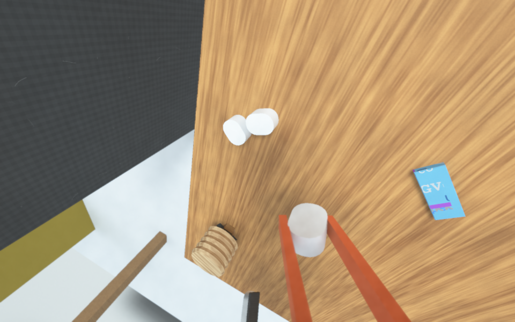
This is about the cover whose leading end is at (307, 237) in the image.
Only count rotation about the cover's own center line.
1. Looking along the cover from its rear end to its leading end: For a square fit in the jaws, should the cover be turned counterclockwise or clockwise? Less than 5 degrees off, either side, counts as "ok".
counterclockwise

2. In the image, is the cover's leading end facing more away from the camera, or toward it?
away
